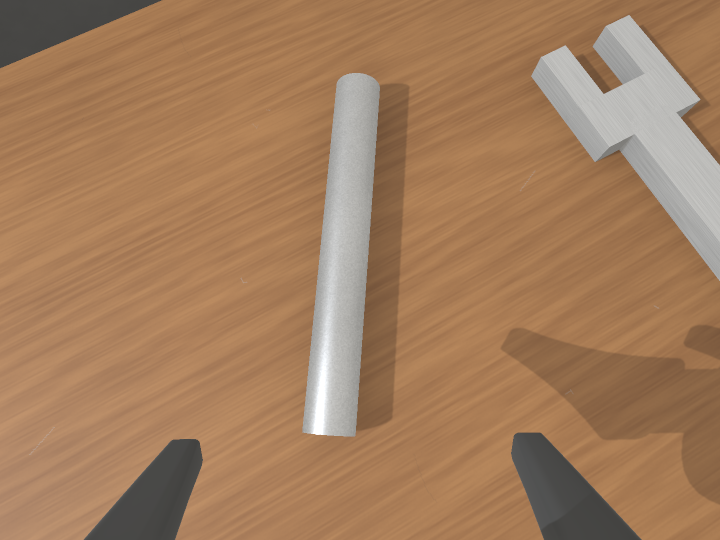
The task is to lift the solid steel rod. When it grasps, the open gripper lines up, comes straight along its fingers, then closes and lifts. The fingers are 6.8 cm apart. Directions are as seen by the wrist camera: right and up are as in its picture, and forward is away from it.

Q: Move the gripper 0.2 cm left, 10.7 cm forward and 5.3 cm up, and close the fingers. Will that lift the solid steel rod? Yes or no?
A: Yes
